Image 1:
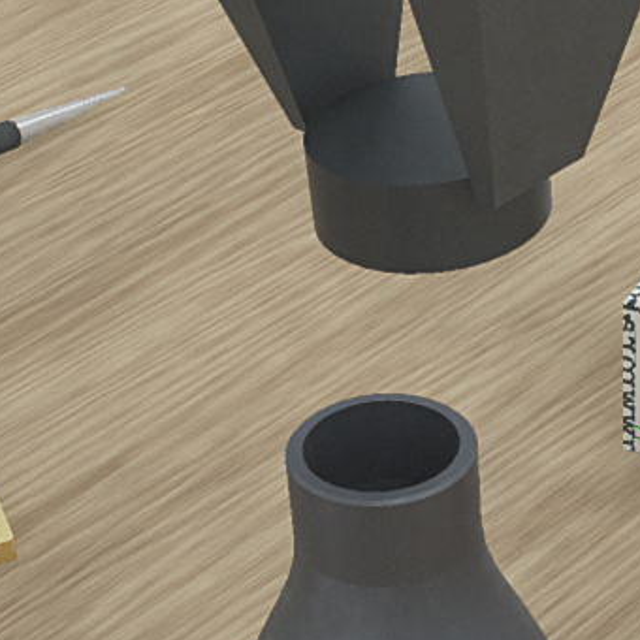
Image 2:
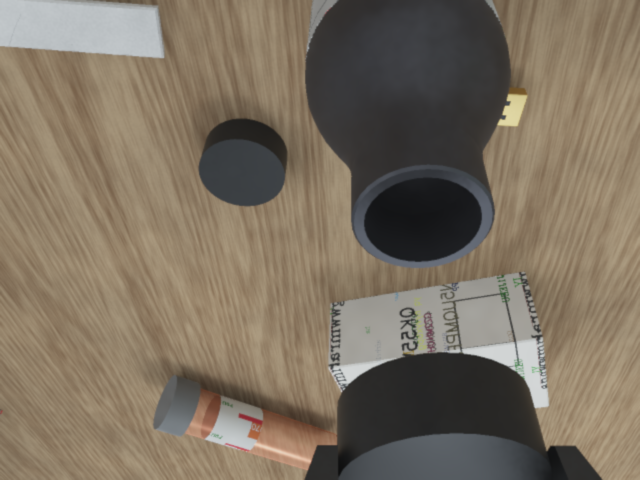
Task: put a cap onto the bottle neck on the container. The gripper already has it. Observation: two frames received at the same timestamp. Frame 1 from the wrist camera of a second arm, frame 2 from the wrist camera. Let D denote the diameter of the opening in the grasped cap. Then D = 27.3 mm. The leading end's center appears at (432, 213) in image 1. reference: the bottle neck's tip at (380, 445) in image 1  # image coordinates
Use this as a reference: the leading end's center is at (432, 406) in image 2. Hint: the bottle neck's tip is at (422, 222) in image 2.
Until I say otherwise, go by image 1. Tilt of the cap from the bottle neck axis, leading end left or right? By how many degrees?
Right, 2°
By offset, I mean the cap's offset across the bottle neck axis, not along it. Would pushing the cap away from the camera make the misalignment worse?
Yes
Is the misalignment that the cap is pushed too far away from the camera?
Yes
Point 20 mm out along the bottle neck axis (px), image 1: (370, 316)
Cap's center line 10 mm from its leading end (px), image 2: (440, 468)
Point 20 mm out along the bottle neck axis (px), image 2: (432, 311)
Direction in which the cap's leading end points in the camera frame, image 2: [0.01, -0.69, 0.72]
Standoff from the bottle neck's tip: 2.94 cm
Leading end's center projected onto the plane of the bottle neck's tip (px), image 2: (418, 267)
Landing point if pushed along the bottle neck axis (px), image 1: (443, 404)
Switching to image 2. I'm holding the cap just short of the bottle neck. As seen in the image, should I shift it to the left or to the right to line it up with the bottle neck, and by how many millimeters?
To the right, 1.7 mm
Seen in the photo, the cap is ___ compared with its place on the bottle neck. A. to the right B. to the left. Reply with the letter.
B
